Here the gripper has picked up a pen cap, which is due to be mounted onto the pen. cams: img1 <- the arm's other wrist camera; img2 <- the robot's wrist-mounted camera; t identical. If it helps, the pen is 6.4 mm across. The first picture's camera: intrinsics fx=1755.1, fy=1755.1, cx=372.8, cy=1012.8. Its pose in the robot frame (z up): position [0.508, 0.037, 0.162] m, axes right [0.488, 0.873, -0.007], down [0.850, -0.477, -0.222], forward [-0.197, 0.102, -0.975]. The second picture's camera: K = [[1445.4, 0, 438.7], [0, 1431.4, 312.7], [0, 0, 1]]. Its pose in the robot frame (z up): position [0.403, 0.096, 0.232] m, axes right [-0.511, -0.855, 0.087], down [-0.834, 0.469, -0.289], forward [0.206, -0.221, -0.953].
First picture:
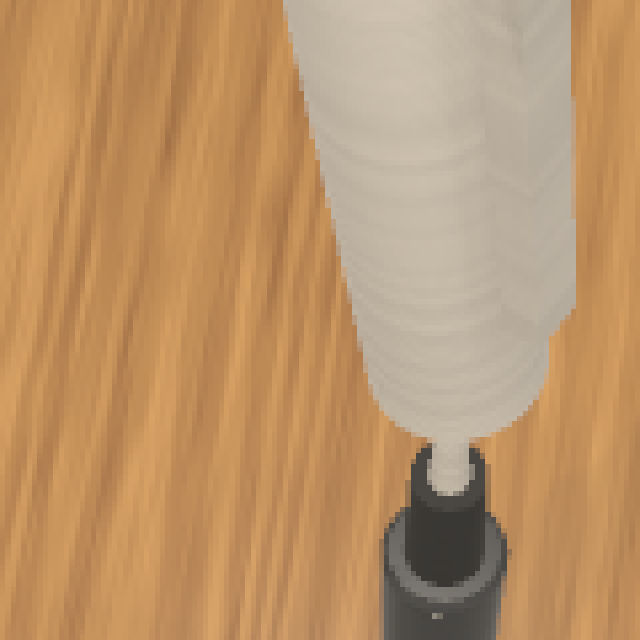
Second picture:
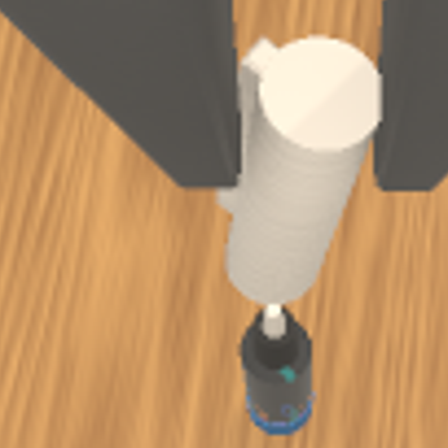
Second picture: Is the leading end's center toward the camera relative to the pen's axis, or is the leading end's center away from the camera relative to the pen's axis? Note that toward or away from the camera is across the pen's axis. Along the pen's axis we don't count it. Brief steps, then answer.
The second picture: leading end at [272, 261], pen at [273, 309]
The first picture: leading end at [458, 361], pen at [453, 418]
Let g be the gap along the axis, d the offset away from the second picture's camera, and s the offset to the right in the second picture
s ≈ 0.3 mm
In the second picture it looks 5.9 mm out along the axis: 0.29 g + 0.96 d = 5.9
In the first picture it looks 3.3 mm out along the axis: 0.52 g - 0.84 d - 0.12 s = 3.3
Solving: g = 11.0 mm, d = 2.8 mm
Answer: Away
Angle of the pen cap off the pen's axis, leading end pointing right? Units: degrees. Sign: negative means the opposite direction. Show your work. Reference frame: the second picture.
Leading end at [272, 261]
30 mm back along its center line: [300, 166]
If it were straight, that would be at [265, 166]
The difference has a component of 35.1 px right
At about 9.91 px/mm, that's 35.1 / 9.91 = 3.5 mm
Its back end leans asin(3.5 / 30) = 7° that way, so its leading end points left
Answer: -7
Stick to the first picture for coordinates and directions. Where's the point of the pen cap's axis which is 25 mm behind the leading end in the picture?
[417, 62]
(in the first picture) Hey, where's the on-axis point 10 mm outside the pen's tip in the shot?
[459, 329]
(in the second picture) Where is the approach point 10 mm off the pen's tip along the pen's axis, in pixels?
[271, 285]
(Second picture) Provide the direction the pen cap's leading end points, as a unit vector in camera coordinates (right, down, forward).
[-0.20, 0.29, 0.93]
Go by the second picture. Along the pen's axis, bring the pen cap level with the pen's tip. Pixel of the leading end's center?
[274, 288]
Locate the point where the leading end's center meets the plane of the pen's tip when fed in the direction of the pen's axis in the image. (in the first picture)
[451, 455]
